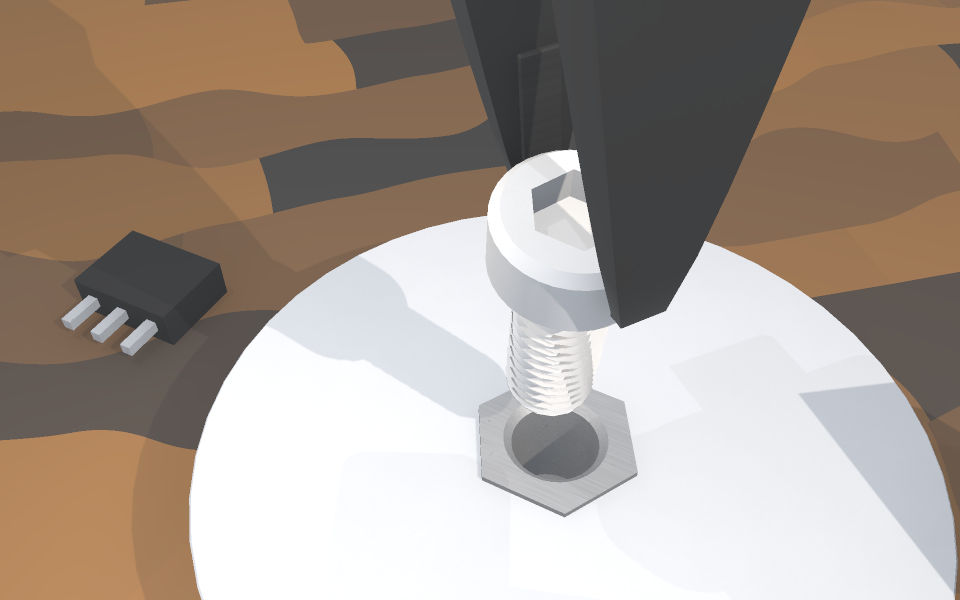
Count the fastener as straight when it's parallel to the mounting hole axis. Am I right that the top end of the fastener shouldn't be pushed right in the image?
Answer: Yes
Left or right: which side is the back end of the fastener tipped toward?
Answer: Right
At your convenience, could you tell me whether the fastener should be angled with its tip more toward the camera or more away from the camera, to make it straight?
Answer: Toward
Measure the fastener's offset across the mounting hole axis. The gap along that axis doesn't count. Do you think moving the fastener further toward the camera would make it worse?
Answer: Yes
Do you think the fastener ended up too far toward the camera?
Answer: Yes
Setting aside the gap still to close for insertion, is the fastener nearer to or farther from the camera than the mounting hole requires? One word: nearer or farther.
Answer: nearer
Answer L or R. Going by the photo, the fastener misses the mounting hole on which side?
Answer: L
